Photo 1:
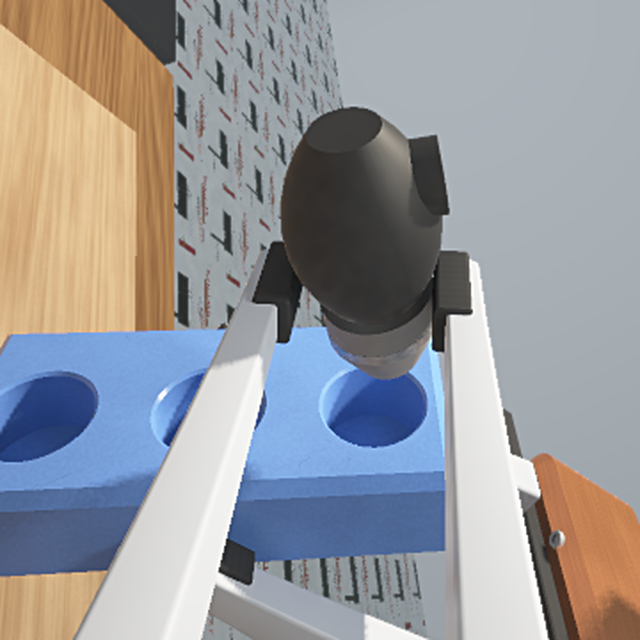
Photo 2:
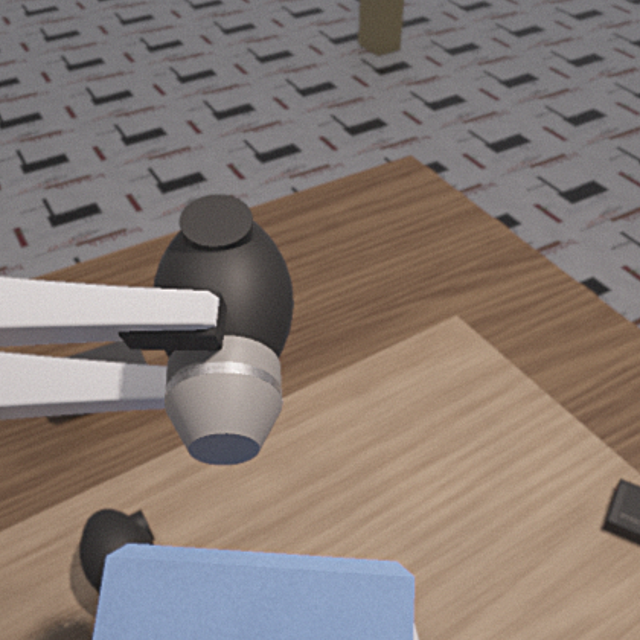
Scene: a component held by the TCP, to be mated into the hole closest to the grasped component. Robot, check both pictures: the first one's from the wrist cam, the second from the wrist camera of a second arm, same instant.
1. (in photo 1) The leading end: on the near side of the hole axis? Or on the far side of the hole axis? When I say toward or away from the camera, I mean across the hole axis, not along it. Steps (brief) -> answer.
Photo 1: leading end at (389, 351), hole at (373, 402)
Photo 2: leading end at (224, 450), hole at (249, 561)
Let g be the gap along the axis, d the offset away from photo 1's camera, and s the offset to the right in photo 1
s ≈ 2.9 mm
In photo 1 it looks 9.8 mm out along the axis: 0.71 g + 0.7 d - 0.01 s = 9.8
In photo 2 it looks -6.8 mm across the axis (right is positive): 0.99 d - 0.17 s = -6.8
Solving: g = 20.1 mm, d = -6.4 mm
Answer: near side
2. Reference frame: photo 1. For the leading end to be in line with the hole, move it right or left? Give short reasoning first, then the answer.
Leading end at (389, 351), hole at (373, 402)
Gap along the axis ≈ 20.1 mm
Pushed straight in, it lands at (385, 425)
Its miss has a component of 12.8 px right
Scale that way ≈ 4.43 px/mm
Offset = 12.8 / 4.43 = 2.9 mm
Answer: left
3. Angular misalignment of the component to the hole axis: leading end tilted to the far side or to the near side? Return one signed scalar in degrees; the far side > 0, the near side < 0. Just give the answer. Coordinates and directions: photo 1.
8
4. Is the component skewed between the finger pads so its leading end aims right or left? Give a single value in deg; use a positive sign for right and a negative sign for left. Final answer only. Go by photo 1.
10
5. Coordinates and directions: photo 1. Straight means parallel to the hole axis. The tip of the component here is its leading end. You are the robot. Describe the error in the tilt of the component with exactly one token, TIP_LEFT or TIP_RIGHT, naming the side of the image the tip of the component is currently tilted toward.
TIP_RIGHT
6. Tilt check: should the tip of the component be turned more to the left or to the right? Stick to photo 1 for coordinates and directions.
left
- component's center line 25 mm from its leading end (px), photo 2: (224, 344)
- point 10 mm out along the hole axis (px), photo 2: (254, 507)
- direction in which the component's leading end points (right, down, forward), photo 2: [0.07, 0.85, -0.52]
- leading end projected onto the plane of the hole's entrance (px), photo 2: (212, 557)
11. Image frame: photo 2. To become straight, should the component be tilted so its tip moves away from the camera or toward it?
It should be tilted so its tip moves away from the camera.
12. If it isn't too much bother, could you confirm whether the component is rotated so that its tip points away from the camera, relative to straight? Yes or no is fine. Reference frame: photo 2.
No
